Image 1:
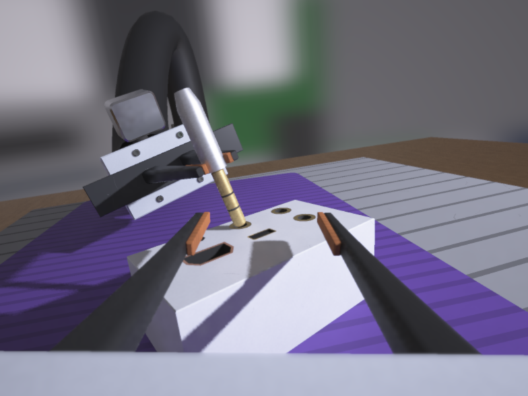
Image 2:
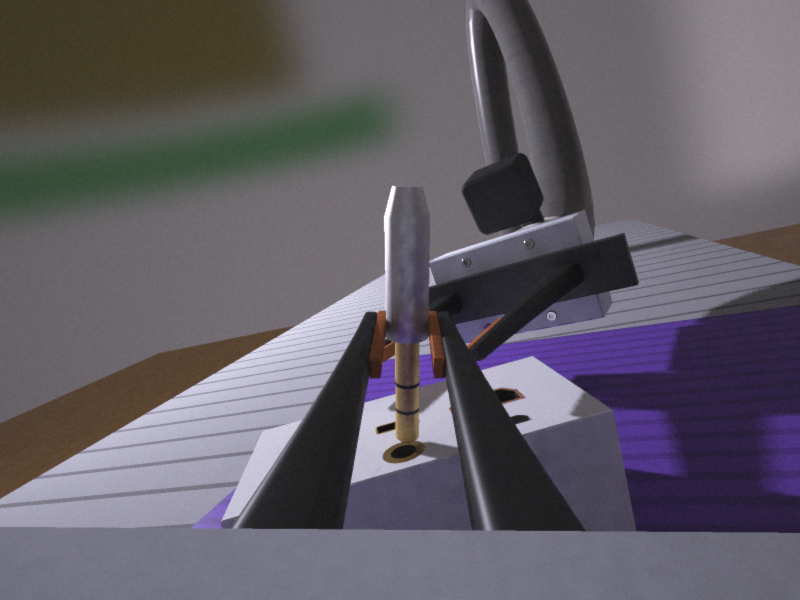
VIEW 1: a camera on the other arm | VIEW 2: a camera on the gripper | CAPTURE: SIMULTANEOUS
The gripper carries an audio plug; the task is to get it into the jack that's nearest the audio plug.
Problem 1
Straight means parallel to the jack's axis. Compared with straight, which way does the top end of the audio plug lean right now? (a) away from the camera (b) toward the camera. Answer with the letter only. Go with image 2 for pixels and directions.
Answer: b

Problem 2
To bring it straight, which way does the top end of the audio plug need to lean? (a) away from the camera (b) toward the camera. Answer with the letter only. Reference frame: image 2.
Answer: a

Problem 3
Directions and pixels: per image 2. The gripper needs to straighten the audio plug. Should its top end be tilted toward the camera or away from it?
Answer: away

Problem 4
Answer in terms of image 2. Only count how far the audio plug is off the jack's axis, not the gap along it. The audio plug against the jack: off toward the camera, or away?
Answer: away

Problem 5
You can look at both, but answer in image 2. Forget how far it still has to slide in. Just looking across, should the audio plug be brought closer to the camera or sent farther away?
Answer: closer

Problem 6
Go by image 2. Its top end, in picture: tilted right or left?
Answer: right

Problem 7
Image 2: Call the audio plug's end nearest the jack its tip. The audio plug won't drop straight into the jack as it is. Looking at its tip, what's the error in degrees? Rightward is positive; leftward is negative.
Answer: -13°

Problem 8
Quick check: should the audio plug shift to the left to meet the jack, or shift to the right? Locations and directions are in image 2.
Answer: It should shift to the left.

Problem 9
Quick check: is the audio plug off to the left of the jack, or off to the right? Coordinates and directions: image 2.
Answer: It's off to the right.

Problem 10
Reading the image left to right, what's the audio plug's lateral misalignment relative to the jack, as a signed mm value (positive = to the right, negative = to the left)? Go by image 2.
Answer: +2 mm
